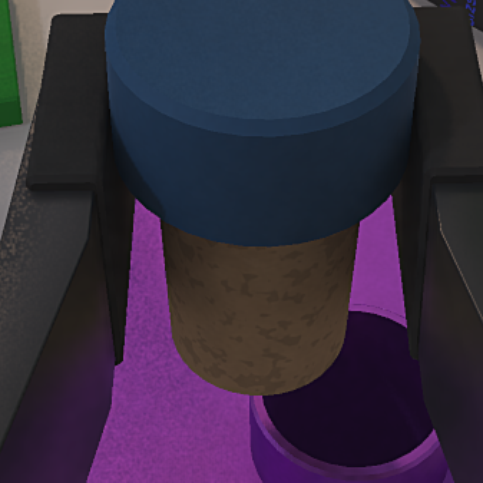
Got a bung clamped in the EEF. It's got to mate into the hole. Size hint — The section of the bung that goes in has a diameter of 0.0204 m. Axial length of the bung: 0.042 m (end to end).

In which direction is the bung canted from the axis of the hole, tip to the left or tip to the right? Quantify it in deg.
1.1 deg left
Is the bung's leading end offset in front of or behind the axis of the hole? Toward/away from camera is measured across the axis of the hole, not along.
In front
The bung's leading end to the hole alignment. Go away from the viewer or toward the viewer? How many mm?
1.3 mm away
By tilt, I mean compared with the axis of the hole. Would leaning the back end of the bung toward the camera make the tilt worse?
No
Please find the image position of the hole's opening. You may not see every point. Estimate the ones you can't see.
[352, 384]
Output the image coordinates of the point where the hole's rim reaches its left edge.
[261, 382]
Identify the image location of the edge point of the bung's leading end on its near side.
[254, 395]
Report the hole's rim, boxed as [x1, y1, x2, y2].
[261, 310, 444, 467]
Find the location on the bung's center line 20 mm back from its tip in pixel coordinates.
[260, 189]
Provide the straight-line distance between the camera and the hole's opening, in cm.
16.8 cm
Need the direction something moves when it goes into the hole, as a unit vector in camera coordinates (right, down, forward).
[0.01, 0.80, 0.60]
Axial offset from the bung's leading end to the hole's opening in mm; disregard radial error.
12.3 mm
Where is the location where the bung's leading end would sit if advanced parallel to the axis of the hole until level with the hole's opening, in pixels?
[259, 391]
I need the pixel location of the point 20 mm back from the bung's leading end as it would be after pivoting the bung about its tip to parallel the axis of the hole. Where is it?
[256, 193]
